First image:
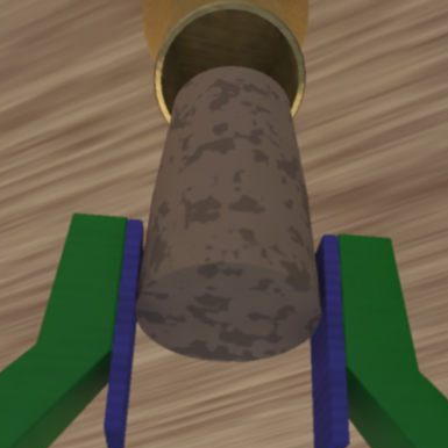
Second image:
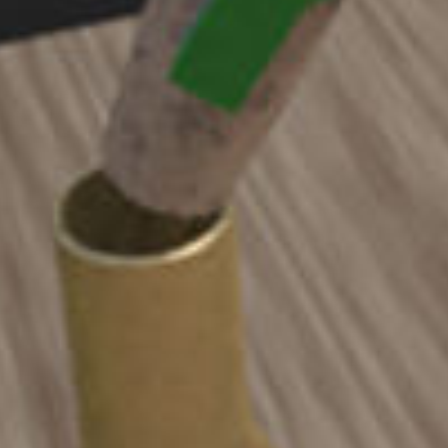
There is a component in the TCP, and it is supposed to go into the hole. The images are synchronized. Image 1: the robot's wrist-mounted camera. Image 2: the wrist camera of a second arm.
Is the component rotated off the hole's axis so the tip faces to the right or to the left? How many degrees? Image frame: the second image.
23.9° left
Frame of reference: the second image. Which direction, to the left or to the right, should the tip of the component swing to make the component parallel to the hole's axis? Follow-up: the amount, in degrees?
23.9° right
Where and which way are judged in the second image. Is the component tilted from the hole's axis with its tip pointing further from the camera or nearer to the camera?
Further
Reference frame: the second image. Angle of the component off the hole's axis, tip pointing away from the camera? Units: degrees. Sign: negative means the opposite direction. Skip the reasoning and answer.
5.8
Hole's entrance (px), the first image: (229, 82)
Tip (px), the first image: (231, 115)
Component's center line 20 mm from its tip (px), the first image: (229, 199)
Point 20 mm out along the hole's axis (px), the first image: (231, 114)
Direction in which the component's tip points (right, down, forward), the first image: [0.04, -0.82, 0.56]
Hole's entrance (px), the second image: (142, 204)
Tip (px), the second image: (166, 167)
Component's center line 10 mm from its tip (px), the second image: (188, 118)
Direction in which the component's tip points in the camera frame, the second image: [-0.40, 0.81, 0.43]
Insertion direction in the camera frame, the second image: [0.01, 0.89, 0.46]
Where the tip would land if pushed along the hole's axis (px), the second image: (169, 202)
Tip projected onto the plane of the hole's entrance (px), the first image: (230, 105)
